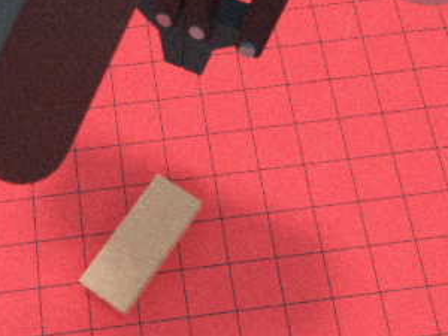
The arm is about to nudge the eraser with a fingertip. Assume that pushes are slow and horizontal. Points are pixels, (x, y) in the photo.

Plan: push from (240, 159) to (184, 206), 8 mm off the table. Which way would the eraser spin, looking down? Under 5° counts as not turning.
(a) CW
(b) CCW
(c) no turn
c
